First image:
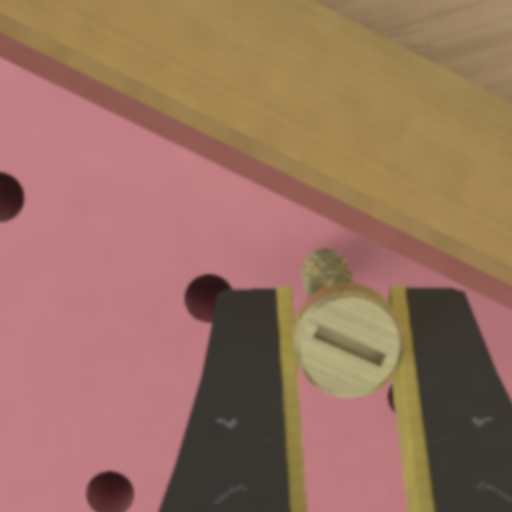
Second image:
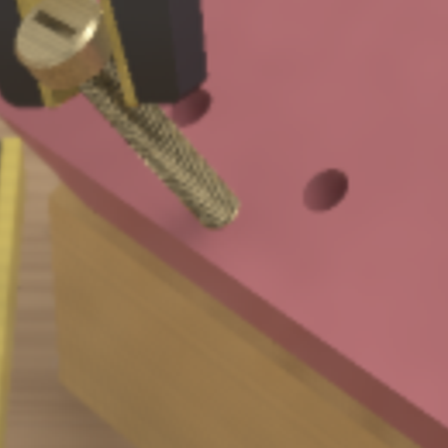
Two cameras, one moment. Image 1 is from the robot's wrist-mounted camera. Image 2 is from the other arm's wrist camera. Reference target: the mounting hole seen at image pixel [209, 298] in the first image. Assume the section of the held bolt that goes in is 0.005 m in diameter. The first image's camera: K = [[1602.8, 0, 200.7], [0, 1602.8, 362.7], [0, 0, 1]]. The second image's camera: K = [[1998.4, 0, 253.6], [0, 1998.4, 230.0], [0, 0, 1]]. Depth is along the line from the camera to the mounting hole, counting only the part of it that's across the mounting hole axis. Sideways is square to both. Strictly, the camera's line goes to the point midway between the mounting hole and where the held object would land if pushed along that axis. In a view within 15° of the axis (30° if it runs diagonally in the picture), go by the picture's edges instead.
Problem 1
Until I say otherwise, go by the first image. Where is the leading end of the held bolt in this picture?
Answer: (324, 270)

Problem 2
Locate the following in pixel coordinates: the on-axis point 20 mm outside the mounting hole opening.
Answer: (211, 344)

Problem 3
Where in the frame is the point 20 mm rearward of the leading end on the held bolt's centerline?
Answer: (337, 311)

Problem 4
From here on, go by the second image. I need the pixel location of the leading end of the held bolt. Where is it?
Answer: (220, 212)

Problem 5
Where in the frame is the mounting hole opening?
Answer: (325, 190)

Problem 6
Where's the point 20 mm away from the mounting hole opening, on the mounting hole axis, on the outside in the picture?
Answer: (235, 79)

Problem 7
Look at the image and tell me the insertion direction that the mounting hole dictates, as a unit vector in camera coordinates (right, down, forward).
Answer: [0.47, 0.53, 0.71]

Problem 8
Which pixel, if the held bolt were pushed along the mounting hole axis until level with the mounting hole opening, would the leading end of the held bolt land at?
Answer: (221, 212)

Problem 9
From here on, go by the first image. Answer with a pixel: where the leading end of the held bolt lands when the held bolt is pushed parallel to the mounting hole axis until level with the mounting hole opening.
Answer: (323, 269)

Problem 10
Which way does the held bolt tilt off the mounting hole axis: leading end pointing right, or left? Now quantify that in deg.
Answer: right, 0.8°

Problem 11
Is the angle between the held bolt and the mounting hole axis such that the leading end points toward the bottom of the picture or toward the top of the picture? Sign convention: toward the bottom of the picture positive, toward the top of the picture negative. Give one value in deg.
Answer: 0.5

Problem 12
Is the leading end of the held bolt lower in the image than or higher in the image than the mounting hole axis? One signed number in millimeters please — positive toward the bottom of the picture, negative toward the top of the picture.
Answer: -3.1

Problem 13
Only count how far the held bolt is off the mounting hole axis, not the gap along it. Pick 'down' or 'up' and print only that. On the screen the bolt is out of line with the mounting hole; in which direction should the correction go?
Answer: down

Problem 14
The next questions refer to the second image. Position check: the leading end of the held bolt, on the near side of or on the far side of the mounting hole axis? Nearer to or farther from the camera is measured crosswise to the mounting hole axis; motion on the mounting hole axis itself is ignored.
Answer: far side

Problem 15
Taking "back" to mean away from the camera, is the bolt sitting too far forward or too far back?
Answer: too far back
